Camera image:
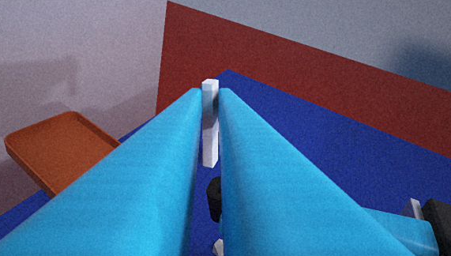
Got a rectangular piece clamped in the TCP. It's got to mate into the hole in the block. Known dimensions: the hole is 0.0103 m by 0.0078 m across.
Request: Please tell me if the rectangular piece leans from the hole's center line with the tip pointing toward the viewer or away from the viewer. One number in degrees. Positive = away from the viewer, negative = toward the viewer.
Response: -6
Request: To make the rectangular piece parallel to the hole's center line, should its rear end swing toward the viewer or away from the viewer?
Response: toward
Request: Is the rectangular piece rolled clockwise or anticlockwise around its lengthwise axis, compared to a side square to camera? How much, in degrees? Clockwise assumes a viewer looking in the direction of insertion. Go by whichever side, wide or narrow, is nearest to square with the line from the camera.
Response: clockwise, 21 deg
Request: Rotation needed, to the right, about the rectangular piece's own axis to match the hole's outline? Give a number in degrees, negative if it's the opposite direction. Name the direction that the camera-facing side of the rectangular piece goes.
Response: -3
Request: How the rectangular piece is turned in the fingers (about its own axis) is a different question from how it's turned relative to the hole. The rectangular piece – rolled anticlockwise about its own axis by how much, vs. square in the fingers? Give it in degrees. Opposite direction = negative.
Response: -20
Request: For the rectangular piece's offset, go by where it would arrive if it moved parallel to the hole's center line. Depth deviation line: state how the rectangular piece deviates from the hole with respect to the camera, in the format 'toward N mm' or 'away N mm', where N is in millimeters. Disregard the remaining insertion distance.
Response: toward 3 mm
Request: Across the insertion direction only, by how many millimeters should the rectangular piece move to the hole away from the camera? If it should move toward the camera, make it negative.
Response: +3 mm
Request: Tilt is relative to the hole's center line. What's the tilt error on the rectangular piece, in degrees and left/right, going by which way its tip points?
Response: 7° left
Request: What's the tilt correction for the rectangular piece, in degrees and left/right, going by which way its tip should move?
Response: 7° right
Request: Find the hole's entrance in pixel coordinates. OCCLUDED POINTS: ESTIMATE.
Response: (224, 188)
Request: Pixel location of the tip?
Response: (210, 162)
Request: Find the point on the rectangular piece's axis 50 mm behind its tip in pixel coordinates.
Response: (210, 90)
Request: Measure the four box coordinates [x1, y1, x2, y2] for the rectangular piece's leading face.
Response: [202, 157, 218, 168]
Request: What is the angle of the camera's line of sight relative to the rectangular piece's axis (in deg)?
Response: 55 deg
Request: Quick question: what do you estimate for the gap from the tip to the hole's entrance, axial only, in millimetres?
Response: 28 mm
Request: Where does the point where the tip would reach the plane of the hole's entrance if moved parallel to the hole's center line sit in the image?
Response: (215, 193)
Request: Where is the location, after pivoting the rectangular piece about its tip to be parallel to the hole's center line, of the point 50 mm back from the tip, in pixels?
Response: (200, 95)
